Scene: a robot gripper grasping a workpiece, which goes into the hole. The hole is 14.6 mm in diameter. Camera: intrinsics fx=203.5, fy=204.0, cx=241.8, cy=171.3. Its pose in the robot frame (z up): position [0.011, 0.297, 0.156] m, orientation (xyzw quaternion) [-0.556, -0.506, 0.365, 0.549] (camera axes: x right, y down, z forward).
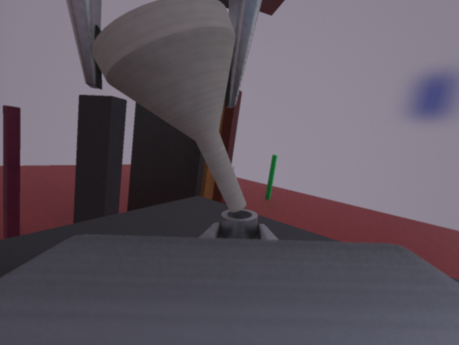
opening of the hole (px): (239, 214)
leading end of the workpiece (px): (237, 207)
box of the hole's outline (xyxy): [226, 210, 252, 218]
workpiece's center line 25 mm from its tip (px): (221, 169)
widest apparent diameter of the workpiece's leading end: 18 px
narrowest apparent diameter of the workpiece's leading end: 8 px
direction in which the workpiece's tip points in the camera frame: [0.36, 0.89, 0.28]
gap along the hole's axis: 3.5 mm
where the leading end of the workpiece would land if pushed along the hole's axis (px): (237, 212)
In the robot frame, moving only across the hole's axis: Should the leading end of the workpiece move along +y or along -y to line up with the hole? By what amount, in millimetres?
0.5 mm +y
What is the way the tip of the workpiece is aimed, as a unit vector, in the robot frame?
[-0.05, 0.52, -0.85]
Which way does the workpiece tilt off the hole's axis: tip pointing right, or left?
right
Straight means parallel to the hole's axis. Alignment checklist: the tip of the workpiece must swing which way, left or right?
left
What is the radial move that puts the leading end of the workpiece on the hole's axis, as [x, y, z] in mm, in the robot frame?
[2.7, 0.5, 0.1]
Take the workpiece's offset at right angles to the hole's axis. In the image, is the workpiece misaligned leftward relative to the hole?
Yes
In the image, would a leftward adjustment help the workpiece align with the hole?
No
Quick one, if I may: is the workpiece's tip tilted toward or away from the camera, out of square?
Away
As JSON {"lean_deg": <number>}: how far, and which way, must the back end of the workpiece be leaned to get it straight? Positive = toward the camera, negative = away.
{"lean_deg": -10}
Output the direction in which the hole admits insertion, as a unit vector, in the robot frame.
[0.03, 0.11, -0.99]
